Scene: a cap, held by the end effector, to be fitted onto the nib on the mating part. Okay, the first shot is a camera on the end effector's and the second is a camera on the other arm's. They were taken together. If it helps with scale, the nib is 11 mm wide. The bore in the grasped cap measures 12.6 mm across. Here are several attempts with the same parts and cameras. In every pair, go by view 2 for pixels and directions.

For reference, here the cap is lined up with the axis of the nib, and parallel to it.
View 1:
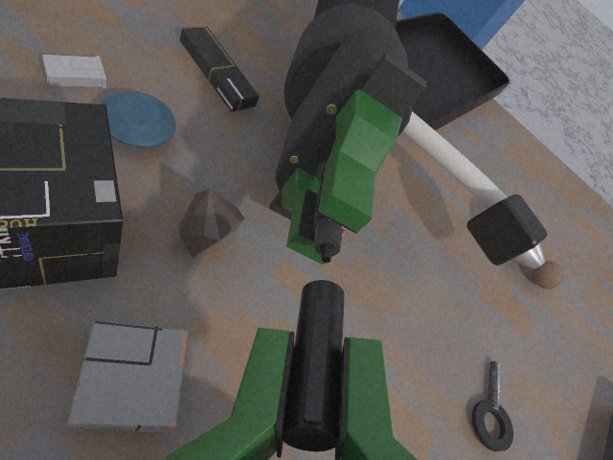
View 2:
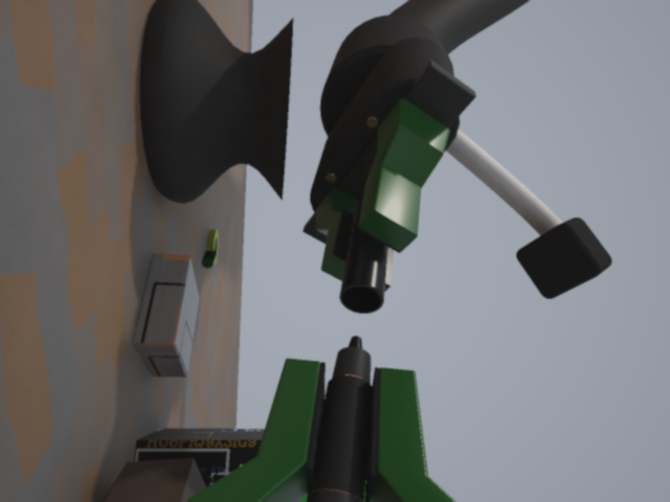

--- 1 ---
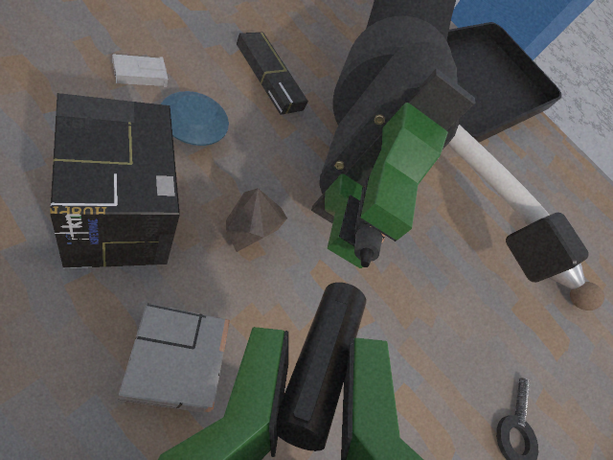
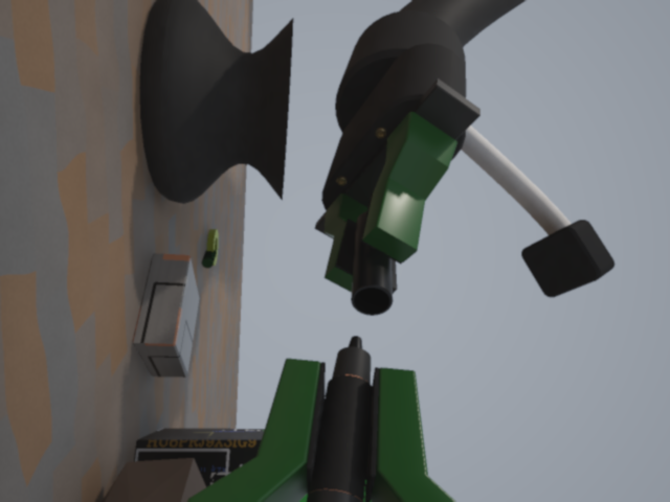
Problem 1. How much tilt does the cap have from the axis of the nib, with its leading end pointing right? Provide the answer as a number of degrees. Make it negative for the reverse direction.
3.5
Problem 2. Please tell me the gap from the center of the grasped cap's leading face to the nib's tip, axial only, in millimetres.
22.8

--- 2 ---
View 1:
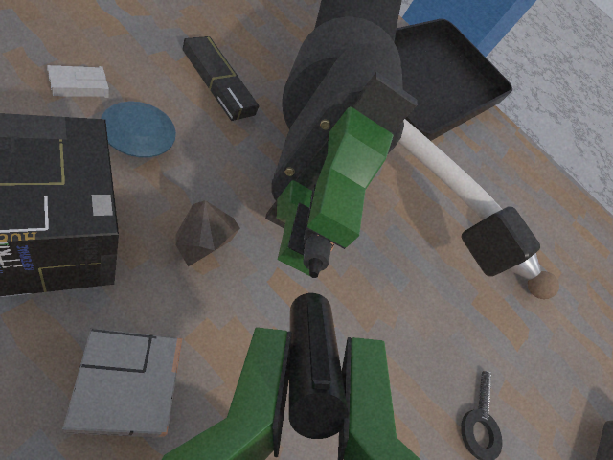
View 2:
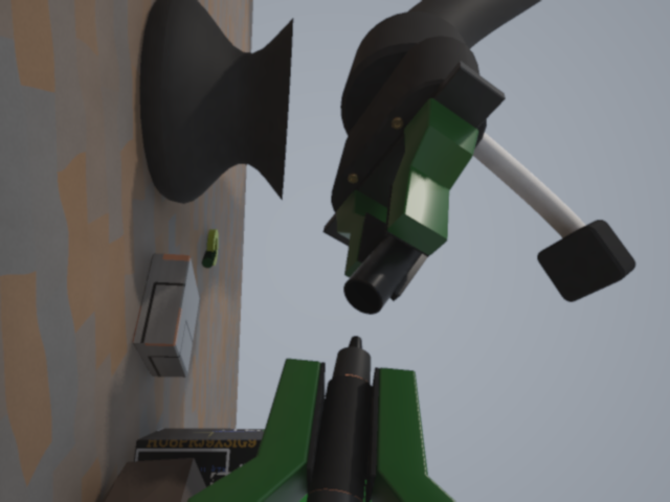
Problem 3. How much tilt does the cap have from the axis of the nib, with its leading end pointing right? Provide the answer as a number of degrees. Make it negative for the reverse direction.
-23.1
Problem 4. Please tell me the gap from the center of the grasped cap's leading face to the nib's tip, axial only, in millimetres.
16.3

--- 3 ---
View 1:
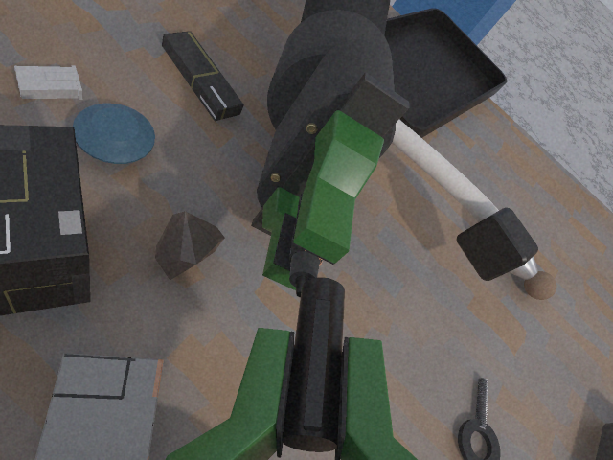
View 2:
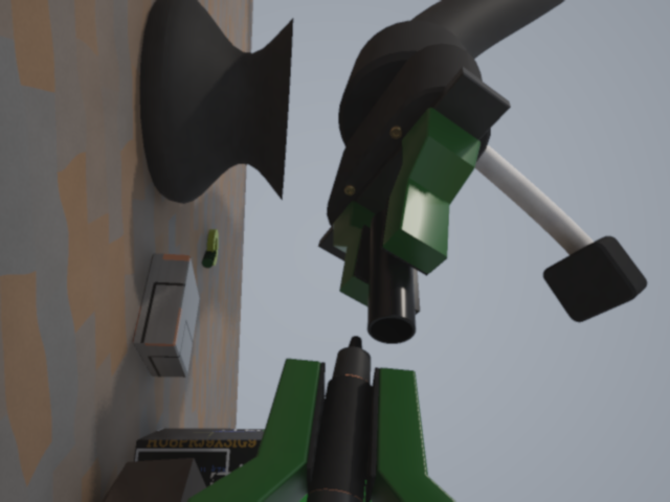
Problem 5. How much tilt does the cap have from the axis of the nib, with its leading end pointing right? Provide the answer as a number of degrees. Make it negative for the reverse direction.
3.4
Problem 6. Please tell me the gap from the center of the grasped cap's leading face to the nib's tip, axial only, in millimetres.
2.3
